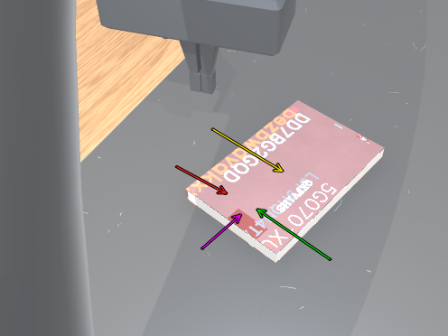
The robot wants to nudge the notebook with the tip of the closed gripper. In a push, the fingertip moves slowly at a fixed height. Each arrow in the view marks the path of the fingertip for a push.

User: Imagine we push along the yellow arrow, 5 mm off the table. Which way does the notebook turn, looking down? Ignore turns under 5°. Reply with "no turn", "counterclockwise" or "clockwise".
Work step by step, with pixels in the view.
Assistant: The push goes from (212, 129) to (282, 171).
In the view, it goes mostly right.
The center of mass is at (288, 172).
The push's line passes through the center of mass.
Pushing right, through the center of mass, slides it with almost no turn.
Answer: no turn
